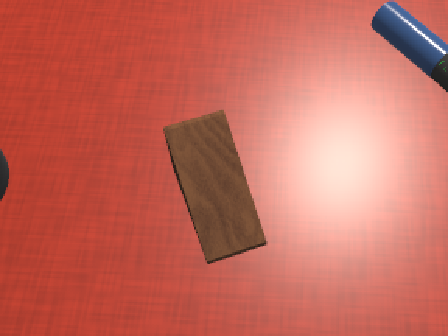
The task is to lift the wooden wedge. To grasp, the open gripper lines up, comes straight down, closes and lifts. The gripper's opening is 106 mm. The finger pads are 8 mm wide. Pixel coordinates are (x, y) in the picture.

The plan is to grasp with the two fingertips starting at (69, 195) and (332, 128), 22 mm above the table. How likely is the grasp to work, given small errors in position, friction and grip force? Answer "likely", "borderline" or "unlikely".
borderline
